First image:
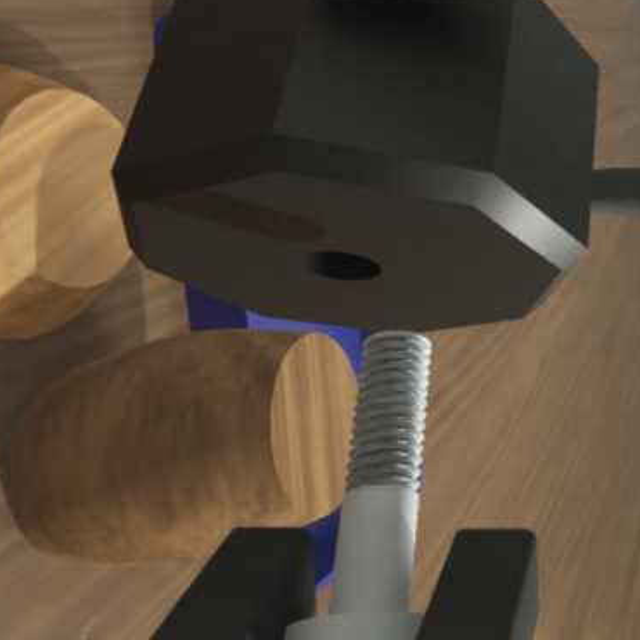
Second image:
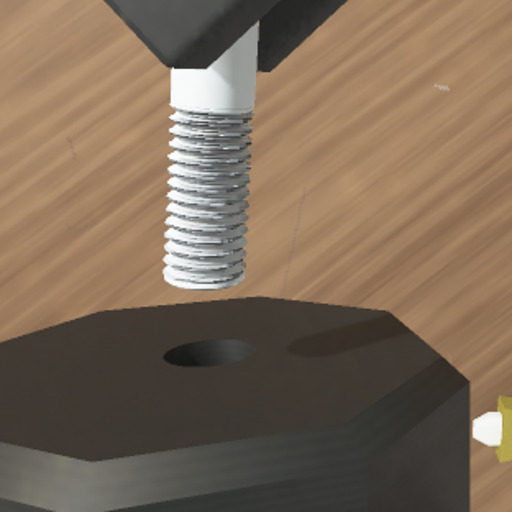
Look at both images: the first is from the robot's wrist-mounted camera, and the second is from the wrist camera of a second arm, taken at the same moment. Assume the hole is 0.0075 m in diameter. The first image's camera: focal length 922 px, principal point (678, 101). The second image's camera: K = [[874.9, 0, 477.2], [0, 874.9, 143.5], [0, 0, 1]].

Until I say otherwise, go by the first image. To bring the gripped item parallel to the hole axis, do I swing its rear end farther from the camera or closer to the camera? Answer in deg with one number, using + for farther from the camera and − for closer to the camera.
7

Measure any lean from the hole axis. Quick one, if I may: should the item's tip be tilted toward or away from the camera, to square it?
Toward

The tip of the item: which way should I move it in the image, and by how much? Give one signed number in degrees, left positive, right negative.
-3°

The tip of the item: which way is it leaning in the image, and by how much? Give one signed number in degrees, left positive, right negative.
3°

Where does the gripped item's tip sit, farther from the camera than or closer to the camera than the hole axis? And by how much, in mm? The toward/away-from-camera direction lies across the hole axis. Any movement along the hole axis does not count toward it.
closer, 4.3 mm

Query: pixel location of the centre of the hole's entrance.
(341, 266)

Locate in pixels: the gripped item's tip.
(397, 342)

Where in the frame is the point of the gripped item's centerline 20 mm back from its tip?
(371, 592)

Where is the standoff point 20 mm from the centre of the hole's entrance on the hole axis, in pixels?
(294, 490)

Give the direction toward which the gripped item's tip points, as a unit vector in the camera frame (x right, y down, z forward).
[-0.08, -0.79, 0.61]

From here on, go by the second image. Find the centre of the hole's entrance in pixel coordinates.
(210, 352)

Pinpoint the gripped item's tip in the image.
(204, 278)

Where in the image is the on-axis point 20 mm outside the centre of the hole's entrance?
(204, 114)

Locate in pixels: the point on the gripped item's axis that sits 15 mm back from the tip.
(214, 79)

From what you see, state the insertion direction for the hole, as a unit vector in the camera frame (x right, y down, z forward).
[0.00, 1.00, 0.07]

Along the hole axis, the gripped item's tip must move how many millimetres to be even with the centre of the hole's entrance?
8.0 mm

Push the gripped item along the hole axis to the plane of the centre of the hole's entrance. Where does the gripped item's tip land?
(207, 382)

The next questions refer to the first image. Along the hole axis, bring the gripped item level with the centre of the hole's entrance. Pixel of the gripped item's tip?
(411, 258)
